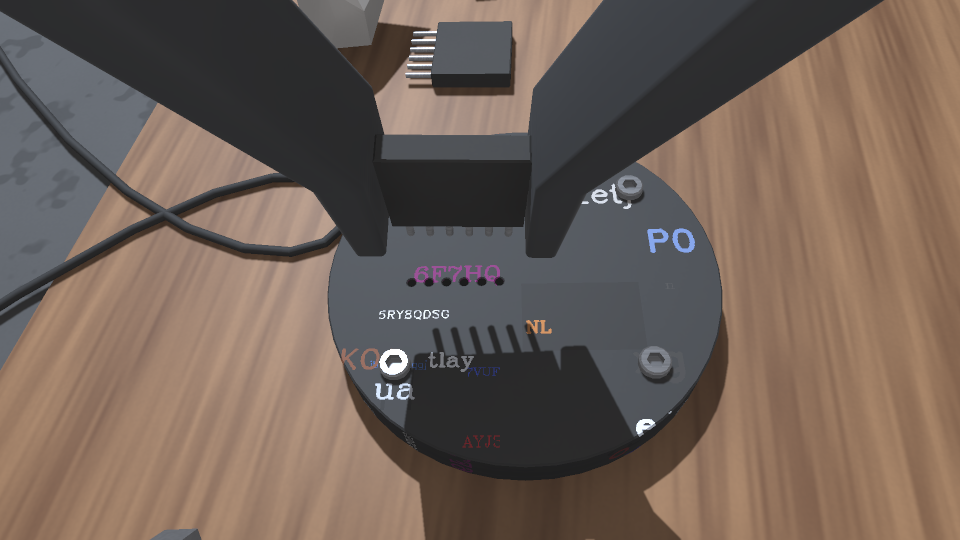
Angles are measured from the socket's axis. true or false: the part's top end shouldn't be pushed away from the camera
false
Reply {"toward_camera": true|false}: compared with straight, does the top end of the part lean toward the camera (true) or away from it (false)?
{"toward_camera": true}
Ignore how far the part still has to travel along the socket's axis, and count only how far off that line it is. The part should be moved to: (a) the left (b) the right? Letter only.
a
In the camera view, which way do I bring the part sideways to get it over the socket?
To the left
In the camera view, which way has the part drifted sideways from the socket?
To the right
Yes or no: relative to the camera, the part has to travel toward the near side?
Yes
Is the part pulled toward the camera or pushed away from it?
pushed
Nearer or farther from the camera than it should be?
farther
